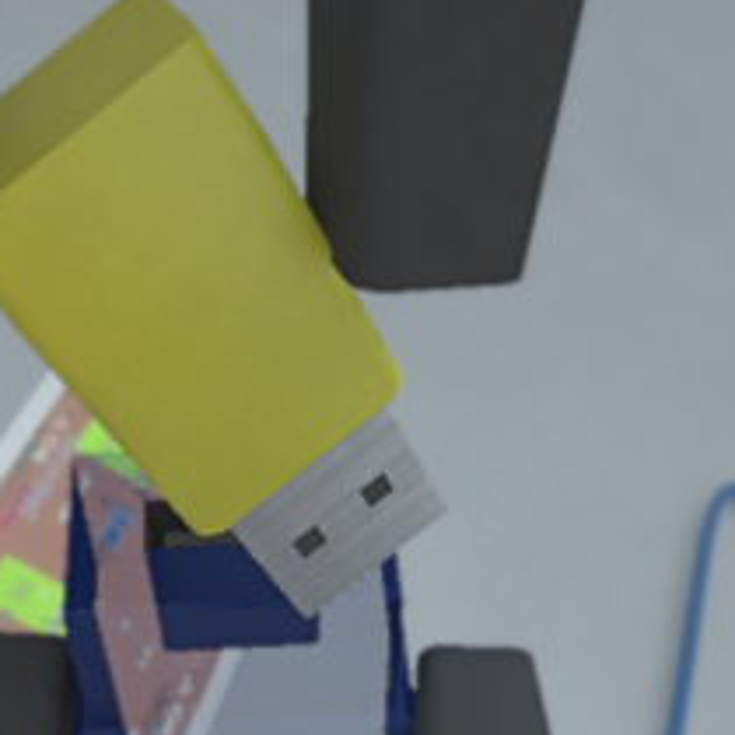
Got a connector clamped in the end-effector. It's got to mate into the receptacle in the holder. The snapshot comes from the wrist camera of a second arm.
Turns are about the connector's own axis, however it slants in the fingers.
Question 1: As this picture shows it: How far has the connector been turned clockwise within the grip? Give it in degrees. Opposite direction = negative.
-12

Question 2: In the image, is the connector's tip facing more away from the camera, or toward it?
away

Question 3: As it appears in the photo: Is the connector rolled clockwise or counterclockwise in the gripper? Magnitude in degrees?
12 degrees counterclockwise

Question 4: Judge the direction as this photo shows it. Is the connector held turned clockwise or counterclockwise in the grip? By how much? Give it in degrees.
12 degrees counterclockwise
